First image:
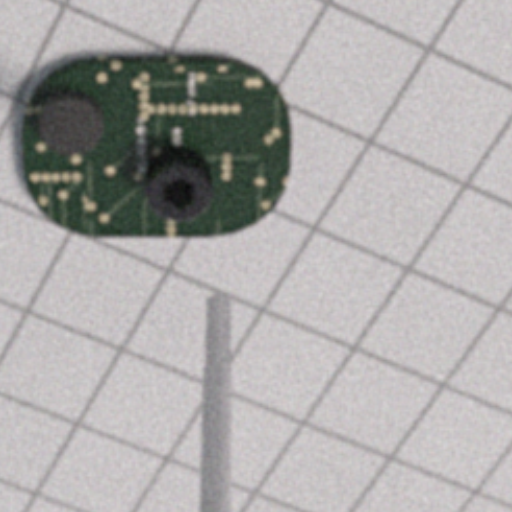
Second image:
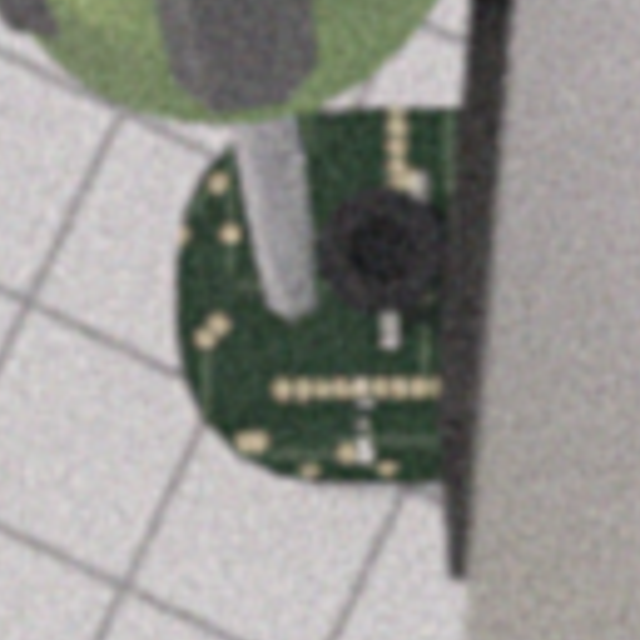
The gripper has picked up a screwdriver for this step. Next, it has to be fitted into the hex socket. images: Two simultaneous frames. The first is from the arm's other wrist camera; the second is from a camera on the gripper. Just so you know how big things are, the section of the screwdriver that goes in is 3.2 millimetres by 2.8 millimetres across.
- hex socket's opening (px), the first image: (179, 194)
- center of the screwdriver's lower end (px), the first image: (218, 301)
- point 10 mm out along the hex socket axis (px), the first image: (181, 237)
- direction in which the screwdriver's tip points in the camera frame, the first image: [0.06, -0.75, 0.66]
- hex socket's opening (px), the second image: (380, 251)
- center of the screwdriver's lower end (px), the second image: (292, 292)
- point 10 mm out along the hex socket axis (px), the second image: (371, 259)
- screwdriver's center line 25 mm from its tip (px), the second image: (277, 204)
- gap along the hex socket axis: 25 mm
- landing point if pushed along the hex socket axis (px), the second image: (323, 269)
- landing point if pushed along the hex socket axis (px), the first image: (210, 186)
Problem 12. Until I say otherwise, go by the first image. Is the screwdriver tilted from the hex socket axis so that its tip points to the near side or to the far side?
near side
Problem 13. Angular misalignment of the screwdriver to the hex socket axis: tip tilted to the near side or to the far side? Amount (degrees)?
14 degrees to the near side
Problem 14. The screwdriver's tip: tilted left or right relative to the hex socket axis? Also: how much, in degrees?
4 degrees right
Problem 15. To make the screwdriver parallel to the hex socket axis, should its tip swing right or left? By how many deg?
4 degrees left
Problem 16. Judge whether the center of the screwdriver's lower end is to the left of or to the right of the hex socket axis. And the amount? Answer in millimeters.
4 mm right
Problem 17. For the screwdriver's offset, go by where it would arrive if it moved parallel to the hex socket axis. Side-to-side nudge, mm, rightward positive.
-4 mm
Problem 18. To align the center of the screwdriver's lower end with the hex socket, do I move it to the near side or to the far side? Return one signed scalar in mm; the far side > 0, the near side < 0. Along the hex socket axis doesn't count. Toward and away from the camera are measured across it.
+1
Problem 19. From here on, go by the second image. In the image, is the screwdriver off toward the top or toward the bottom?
Bottom
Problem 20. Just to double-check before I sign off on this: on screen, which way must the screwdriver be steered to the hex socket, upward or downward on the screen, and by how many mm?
Upward, 1 mm
